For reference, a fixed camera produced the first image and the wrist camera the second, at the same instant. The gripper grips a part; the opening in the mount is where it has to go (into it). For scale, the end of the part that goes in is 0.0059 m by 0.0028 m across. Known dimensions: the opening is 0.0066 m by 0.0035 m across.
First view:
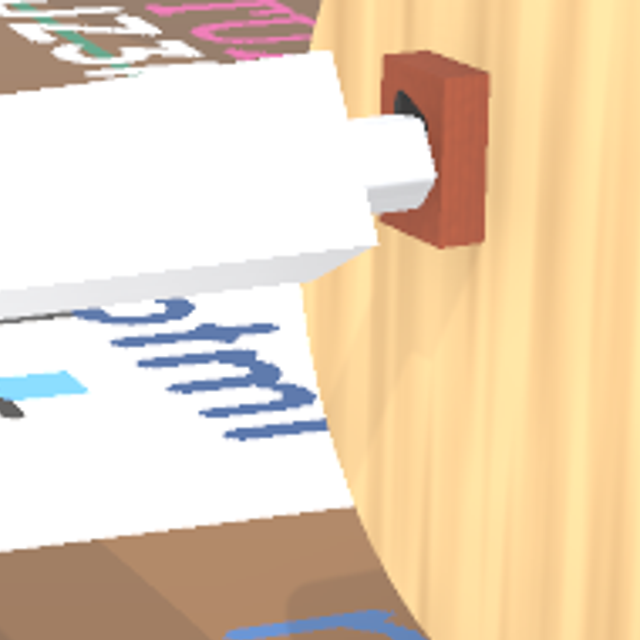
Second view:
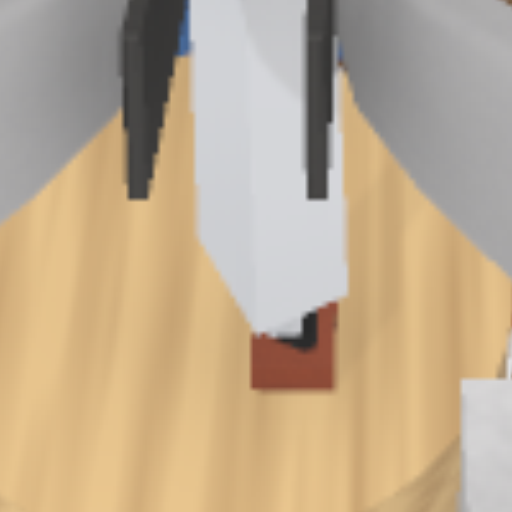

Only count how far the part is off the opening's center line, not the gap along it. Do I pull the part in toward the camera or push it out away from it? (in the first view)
Push it out away from the camera, 1.8 mm.

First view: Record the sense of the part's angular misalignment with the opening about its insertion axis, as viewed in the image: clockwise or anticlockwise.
anticlockwise

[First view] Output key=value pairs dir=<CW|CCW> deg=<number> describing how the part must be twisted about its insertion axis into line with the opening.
dir=CW deg=29

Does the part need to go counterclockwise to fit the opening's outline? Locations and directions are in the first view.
No
